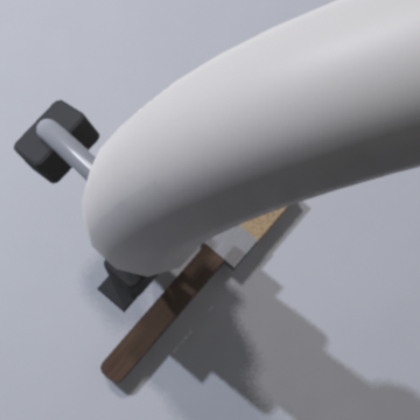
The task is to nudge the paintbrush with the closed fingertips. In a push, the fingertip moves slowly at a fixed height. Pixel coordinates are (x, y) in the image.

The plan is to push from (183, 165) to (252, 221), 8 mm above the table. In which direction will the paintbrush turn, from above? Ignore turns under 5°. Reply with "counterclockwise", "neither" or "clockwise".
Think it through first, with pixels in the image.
In the image, it goes mostly right.
The center of mass is at (207, 261).
The push's line passes above the center of mass.
Pushing right, above the center of mass, turns it clockwise.
Answer: clockwise
